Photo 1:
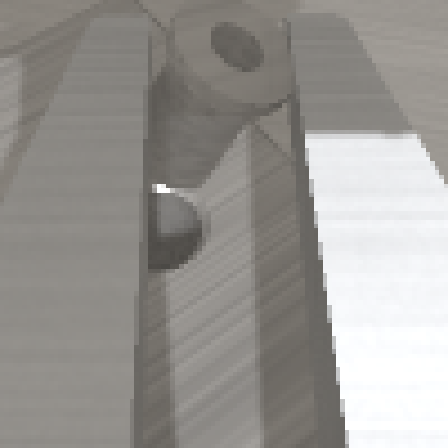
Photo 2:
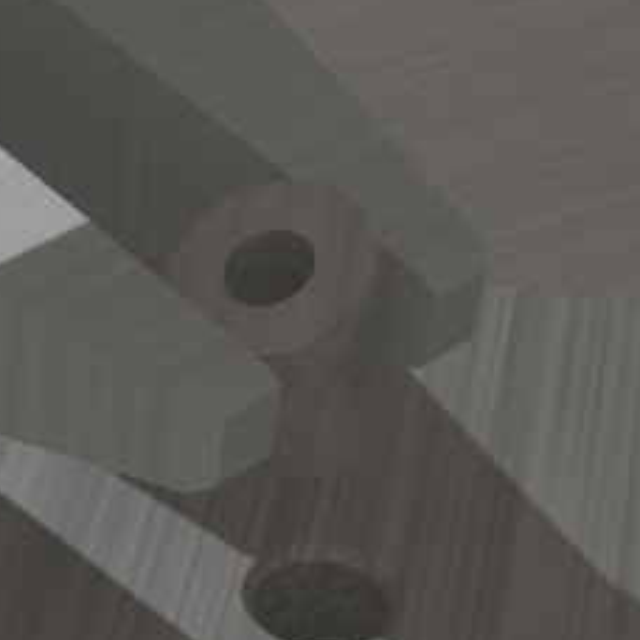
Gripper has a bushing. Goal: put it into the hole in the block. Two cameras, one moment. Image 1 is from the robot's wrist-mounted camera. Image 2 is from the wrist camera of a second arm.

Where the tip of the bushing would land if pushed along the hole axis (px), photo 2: (282, 589)
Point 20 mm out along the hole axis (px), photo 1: (151, 102)
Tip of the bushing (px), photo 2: (311, 417)
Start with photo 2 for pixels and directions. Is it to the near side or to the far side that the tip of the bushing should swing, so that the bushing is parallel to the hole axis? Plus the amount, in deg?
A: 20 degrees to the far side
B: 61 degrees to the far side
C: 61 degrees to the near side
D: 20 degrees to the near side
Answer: D
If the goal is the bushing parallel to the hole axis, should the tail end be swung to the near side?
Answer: No
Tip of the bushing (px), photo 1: (169, 148)
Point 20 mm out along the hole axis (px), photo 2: (365, 371)
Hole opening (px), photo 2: (322, 595)
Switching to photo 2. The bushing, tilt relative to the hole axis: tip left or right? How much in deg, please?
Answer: Right, 15 degrees
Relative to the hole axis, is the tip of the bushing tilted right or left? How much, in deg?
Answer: Right, 15 degrees
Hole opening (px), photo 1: (156, 223)
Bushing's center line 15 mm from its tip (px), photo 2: (272, 279)
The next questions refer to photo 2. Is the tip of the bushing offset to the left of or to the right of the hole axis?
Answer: Left
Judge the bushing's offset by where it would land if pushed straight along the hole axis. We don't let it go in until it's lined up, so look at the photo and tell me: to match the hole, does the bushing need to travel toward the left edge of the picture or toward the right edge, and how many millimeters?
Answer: Toward the right edge, 3.0 mm
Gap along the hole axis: 15.7 mm
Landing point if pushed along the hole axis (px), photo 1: (172, 242)
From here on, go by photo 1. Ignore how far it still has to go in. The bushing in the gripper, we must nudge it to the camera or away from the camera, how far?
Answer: Away from the camera, 2.5 mm.
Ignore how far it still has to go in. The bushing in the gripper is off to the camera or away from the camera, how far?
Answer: To the camera, 2.5 mm.
